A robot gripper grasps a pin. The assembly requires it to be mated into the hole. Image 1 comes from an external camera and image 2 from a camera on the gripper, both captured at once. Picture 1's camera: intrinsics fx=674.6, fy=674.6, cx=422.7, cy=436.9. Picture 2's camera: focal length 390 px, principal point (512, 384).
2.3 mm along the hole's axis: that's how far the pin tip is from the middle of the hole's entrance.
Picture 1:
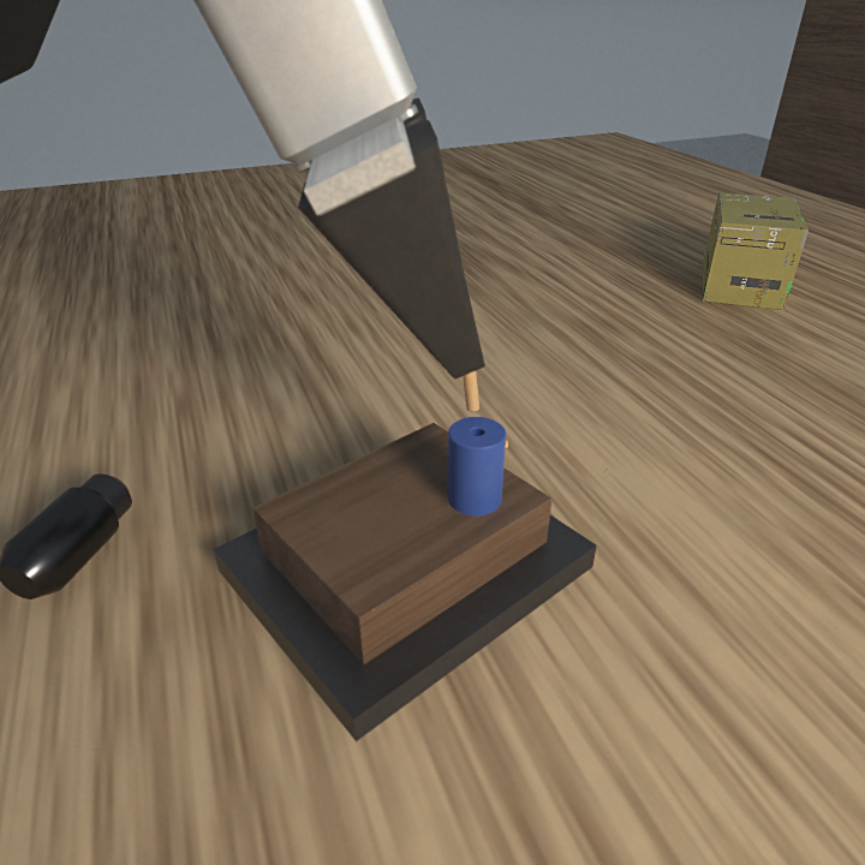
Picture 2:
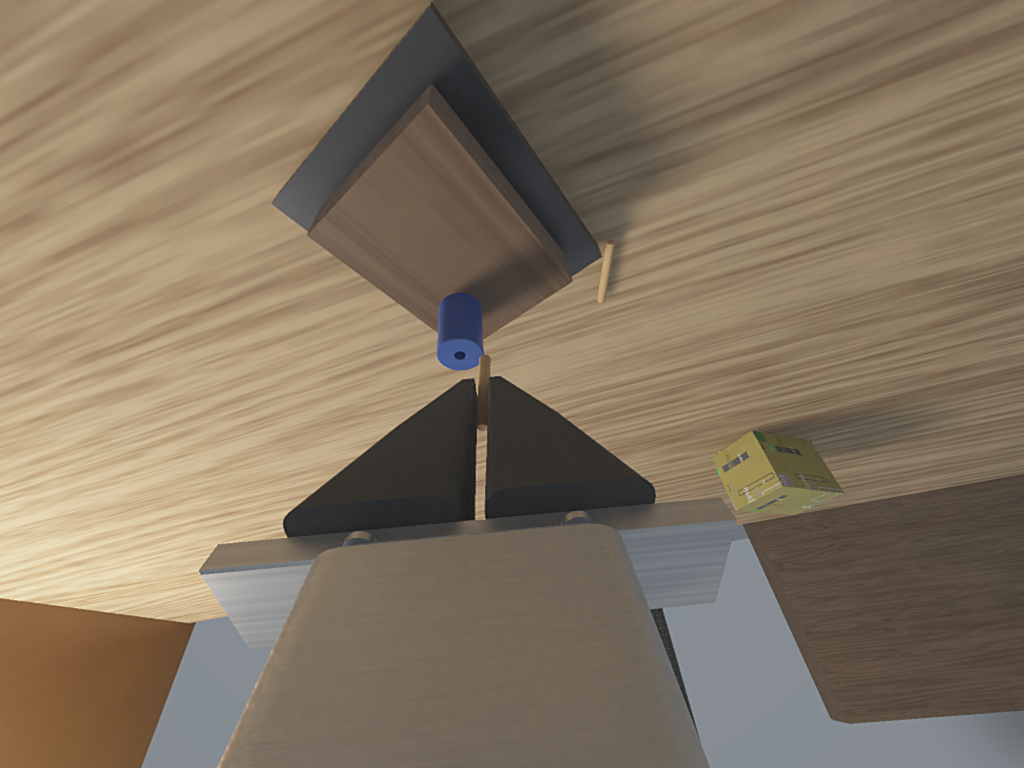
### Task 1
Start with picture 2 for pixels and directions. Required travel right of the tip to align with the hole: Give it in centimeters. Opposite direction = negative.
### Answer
-0.91
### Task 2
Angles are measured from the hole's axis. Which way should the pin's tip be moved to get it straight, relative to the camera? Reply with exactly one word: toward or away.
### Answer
toward
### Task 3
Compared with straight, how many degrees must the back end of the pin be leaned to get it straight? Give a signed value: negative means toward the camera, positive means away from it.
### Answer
+7°
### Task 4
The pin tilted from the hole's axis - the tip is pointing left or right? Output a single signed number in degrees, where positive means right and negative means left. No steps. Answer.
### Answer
+3
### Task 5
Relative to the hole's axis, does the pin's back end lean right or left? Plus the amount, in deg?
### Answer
Left, 3°
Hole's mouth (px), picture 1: (477, 431)
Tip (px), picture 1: (473, 409)
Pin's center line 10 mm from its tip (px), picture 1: (470, 382)
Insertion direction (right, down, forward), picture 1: [0.01, 0.82, 0.57]
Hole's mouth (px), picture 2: (460, 355)
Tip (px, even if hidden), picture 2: (485, 358)
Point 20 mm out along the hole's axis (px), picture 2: (460, 398)
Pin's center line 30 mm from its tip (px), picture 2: (482, 419)
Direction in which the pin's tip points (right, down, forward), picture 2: [-0.03, -0.69, 0.73]
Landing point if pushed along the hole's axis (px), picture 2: (485, 353)
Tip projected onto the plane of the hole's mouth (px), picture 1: (473, 415)
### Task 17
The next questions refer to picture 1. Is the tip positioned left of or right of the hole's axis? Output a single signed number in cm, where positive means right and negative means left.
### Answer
-0.15
